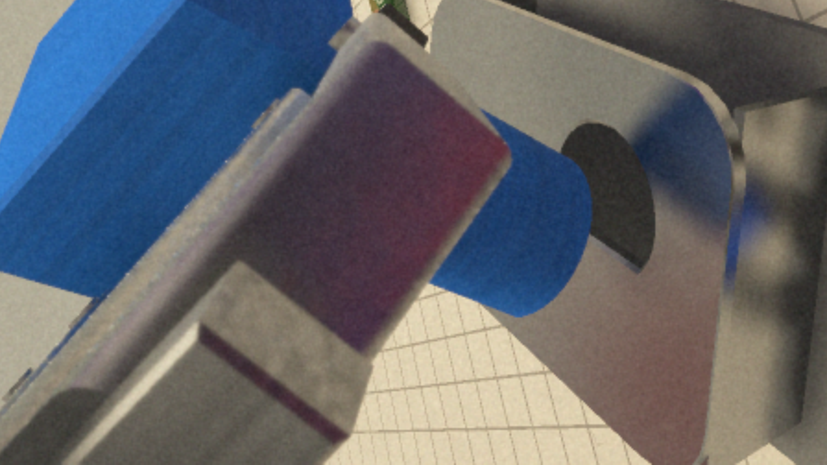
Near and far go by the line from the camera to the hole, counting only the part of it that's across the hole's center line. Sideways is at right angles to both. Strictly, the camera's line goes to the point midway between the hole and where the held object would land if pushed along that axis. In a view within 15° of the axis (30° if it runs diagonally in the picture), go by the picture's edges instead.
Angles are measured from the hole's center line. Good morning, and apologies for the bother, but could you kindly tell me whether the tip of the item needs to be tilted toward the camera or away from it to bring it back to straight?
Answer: Toward
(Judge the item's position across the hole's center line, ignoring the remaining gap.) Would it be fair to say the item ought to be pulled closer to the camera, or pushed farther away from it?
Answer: pushed
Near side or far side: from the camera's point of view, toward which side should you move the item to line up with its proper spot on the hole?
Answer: Far side
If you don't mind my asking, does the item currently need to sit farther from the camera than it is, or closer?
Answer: farther
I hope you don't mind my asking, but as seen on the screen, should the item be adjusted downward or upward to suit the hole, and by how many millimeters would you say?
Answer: Upward, 3 mm
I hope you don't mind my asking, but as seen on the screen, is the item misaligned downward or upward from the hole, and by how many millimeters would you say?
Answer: Downward, 3 mm
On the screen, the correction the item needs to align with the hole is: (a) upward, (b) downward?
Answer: (a) upward
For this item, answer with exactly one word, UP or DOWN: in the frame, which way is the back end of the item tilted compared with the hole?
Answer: UP
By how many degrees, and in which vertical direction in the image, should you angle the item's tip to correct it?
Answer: 29° up
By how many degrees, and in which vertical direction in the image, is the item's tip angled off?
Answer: 29° down
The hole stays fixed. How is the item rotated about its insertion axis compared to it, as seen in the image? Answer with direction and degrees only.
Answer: clockwise 24 degrees
